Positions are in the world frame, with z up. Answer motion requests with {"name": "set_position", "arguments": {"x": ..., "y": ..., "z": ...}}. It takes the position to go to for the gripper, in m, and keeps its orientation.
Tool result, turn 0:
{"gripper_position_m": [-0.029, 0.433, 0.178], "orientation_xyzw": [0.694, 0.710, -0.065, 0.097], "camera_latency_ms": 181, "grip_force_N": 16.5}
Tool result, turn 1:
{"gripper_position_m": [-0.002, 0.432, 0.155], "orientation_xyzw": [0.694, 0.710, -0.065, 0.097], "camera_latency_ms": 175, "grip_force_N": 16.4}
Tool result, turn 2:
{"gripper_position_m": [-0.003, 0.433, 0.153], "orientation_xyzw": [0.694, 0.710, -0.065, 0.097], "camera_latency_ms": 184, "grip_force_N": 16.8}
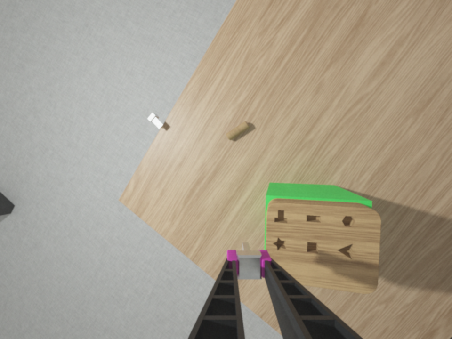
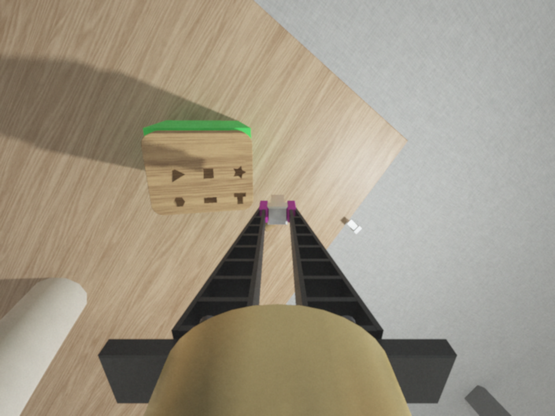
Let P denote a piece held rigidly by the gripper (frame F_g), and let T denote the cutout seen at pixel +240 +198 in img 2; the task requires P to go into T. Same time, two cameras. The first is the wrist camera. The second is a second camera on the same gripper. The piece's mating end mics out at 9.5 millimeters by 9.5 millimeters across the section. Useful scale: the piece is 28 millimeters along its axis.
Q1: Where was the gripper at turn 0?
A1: [-0.029, 0.433, 0.178]

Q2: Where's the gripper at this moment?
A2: [-0.003, 0.433, 0.153]

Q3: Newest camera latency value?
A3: 184 ms
